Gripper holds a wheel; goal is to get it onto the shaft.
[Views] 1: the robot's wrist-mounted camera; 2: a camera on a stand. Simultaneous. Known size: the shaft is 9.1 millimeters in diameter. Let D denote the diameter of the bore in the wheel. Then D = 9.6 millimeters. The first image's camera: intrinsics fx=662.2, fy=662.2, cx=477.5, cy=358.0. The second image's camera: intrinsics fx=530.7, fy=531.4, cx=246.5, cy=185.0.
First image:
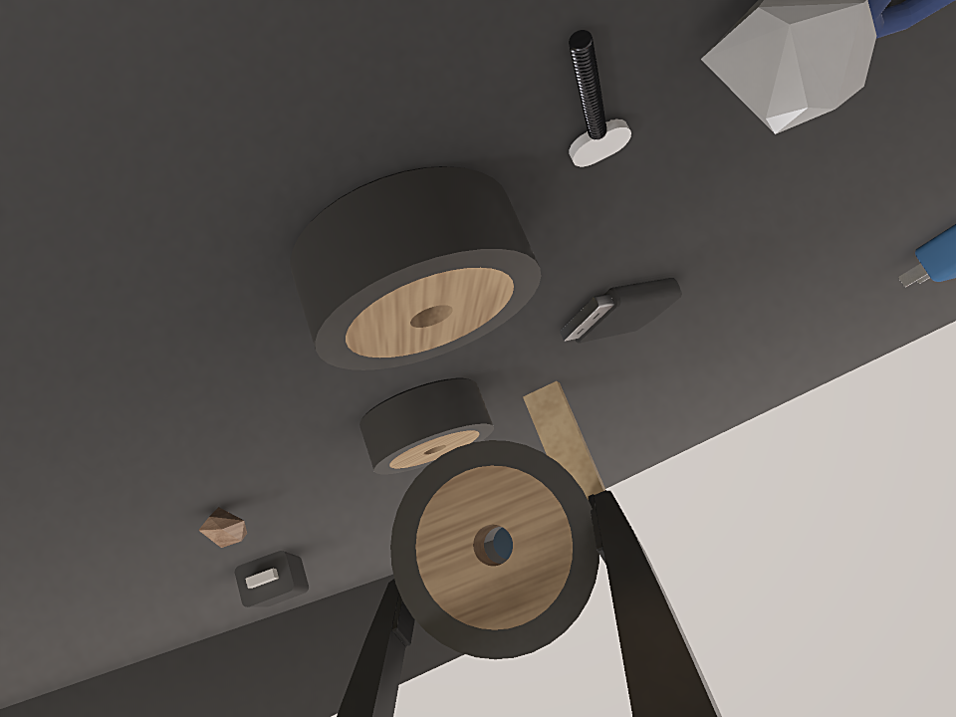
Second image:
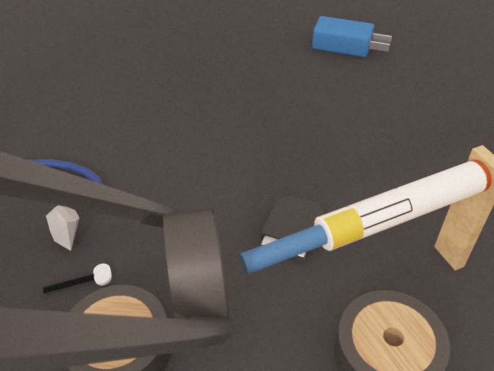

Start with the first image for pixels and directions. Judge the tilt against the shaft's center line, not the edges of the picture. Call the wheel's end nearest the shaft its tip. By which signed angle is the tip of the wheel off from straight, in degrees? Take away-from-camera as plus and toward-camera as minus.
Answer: +14°

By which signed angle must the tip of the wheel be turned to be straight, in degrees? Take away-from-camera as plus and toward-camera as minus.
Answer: -14°

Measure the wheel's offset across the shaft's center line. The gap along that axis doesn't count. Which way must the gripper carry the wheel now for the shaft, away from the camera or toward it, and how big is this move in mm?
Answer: Away from the camera, 1.3 mm.

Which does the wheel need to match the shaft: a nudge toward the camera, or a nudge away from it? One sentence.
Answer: It needs a nudge away from the camera.

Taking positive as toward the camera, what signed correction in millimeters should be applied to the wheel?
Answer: -1.3 mm
